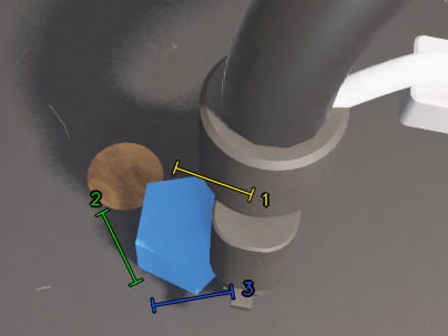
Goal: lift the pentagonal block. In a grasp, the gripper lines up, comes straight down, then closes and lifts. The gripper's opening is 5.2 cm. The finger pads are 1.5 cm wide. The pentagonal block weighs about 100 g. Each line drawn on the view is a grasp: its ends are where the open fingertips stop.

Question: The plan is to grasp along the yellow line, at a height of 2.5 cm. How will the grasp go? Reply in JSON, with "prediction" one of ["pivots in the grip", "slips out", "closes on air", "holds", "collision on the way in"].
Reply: {"prediction": "slips out"}
